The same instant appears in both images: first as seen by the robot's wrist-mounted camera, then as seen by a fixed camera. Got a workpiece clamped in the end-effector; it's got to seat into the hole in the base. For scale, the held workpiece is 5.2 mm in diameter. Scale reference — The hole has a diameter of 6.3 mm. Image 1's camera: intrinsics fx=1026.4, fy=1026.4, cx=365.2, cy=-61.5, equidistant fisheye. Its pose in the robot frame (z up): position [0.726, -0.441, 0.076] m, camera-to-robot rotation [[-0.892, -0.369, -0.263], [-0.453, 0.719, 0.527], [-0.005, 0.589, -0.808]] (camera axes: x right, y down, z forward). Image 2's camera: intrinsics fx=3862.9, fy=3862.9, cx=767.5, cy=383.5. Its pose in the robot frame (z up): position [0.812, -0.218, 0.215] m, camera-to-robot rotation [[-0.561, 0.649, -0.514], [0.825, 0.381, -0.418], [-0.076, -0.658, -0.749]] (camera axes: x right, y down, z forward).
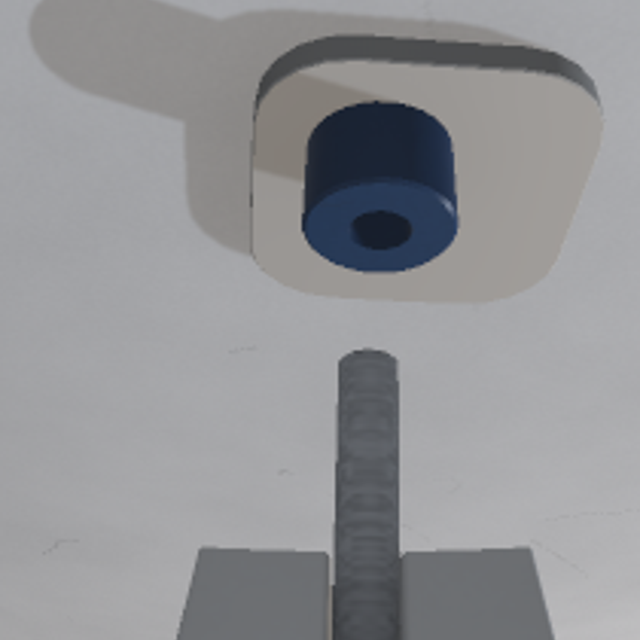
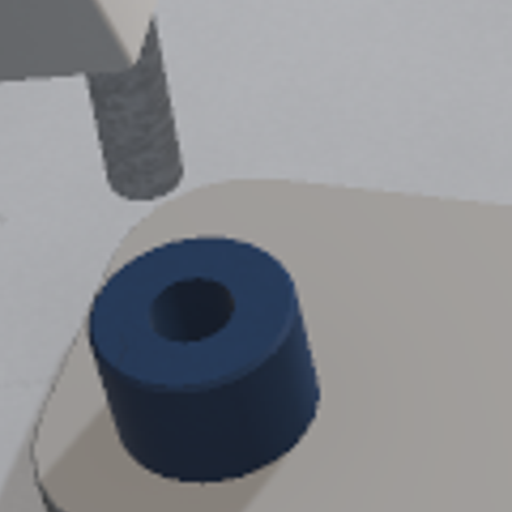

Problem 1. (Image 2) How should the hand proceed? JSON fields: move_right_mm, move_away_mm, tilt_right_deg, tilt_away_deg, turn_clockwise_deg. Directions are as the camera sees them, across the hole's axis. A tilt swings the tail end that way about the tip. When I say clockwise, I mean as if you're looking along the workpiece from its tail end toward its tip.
{"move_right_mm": 0.5, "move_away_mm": 1.0, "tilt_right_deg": -3, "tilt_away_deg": 2, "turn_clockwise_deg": 0}
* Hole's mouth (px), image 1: (380,230)
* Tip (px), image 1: (368,361)
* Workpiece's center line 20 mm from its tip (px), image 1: (366,578)
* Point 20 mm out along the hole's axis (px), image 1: (381,412)
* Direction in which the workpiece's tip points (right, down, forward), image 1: [0.01, -0.64, 0.77]
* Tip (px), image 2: (146,176)
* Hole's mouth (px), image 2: (191,310)
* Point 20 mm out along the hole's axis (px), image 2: (136,112)
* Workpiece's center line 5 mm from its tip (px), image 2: (135,125)
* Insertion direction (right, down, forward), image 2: [0.08, 0.66, 0.75]
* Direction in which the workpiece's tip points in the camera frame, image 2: [0.02, 0.65, 0.76]
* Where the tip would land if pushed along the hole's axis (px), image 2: (186,321)
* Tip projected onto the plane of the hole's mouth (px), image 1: (369,230)
